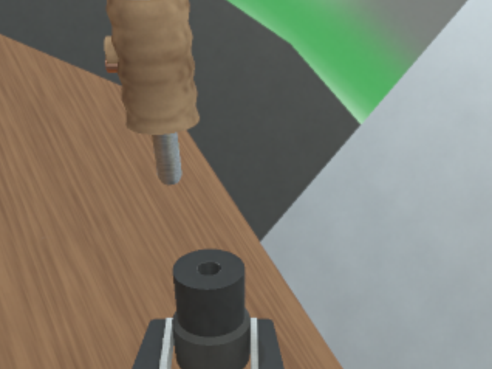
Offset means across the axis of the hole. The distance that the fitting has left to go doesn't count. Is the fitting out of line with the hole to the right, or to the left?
left
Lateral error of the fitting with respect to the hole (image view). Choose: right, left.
Left
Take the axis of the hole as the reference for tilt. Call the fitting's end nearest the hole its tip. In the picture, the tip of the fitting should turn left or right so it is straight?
left
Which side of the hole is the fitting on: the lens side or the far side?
the far side
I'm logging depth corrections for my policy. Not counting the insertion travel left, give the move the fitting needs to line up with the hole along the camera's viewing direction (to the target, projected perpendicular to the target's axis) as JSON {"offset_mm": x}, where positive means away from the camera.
{"offset_mm": -6}
